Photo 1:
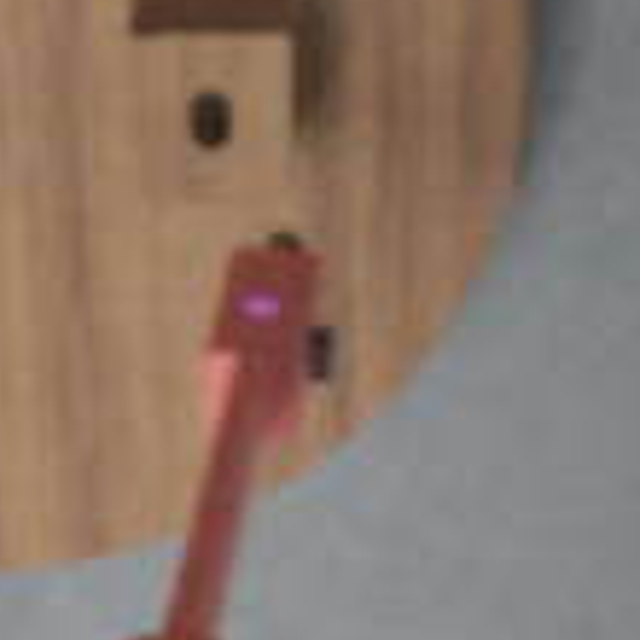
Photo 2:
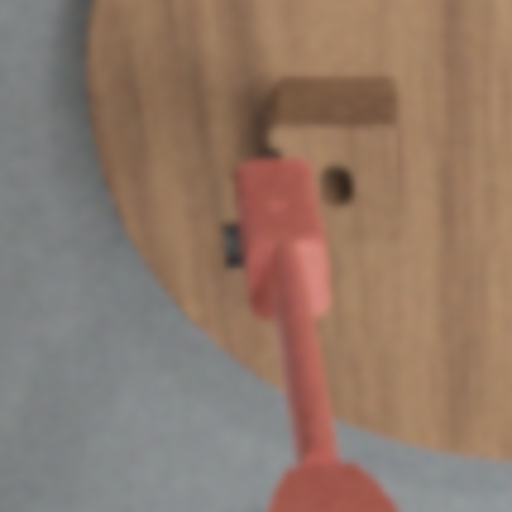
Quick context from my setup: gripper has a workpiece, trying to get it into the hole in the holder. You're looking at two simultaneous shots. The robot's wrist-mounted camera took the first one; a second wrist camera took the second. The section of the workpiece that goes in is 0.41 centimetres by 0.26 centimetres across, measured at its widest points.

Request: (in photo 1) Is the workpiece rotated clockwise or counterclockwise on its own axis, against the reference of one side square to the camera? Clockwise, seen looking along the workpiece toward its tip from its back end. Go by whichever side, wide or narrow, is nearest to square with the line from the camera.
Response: Counterclockwise

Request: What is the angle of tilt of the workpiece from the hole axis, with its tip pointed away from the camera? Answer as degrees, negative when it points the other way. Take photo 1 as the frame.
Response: -4

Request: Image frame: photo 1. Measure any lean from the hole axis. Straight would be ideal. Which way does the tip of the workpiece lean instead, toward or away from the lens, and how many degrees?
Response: Toward the lens, 4°

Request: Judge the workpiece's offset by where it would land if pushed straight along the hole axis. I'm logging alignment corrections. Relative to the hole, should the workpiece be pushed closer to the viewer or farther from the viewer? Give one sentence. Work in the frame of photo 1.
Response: It should be pushed closer to the viewer.

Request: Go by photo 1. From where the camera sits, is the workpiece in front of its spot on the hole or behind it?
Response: behind

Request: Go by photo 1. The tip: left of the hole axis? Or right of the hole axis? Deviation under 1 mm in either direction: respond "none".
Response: Right

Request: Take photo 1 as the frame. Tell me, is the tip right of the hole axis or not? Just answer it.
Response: Yes

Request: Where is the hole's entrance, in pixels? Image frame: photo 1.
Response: x=211, y=120

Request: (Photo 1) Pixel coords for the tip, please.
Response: x=285, y=254

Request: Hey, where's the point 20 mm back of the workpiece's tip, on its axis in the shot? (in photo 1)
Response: x=240, y=434

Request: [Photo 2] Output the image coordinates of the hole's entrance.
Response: x=336, y=186

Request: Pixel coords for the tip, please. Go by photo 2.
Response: x=269, y=167

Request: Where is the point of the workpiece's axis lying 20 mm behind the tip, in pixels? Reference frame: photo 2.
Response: x=292, y=307

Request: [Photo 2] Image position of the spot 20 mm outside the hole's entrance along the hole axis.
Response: x=326, y=335

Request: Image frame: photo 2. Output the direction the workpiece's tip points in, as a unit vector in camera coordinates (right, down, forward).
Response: [-0.15, -0.64, 0.75]

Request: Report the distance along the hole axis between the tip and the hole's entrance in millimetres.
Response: 6.5 mm

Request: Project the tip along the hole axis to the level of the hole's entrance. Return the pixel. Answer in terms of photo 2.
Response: x=274, y=122

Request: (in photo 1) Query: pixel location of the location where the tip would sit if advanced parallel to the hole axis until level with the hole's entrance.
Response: x=284, y=207
